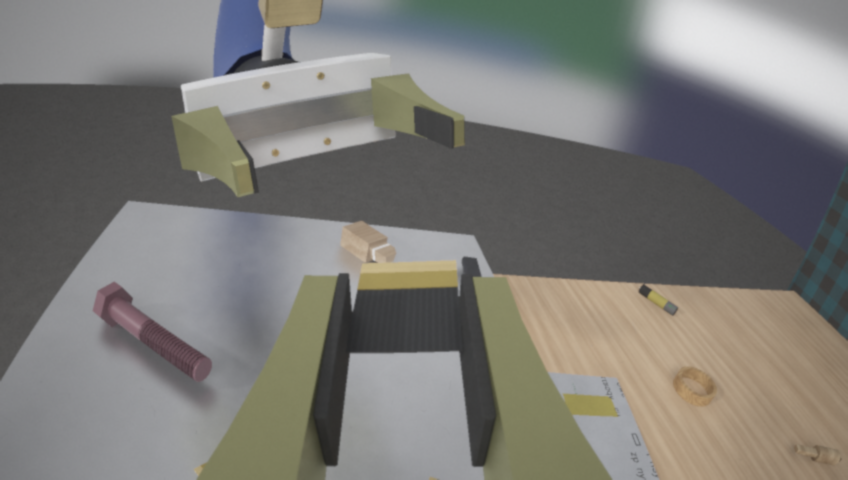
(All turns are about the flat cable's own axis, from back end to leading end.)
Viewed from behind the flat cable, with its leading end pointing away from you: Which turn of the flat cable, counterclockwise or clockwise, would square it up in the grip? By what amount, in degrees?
Clockwise, 5°
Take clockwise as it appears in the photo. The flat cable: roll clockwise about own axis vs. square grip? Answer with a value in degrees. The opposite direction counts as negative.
-5
